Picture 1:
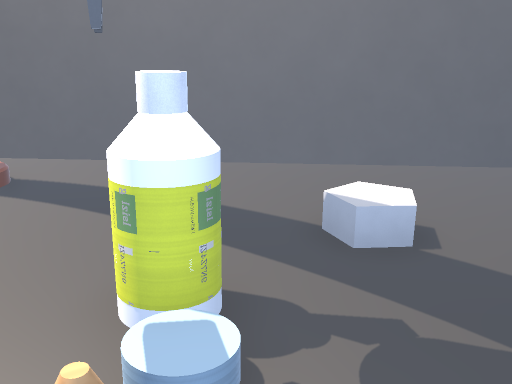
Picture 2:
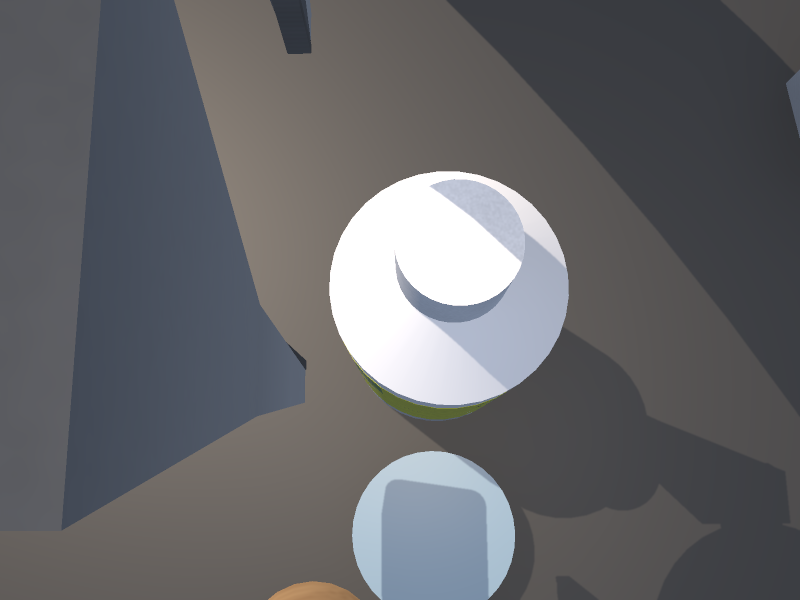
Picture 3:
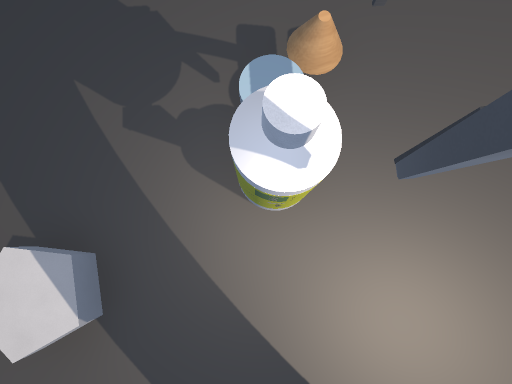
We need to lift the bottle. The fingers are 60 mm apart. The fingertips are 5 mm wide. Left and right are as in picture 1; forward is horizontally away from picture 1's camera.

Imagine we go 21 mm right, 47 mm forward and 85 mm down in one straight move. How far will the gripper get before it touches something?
About 52 mm
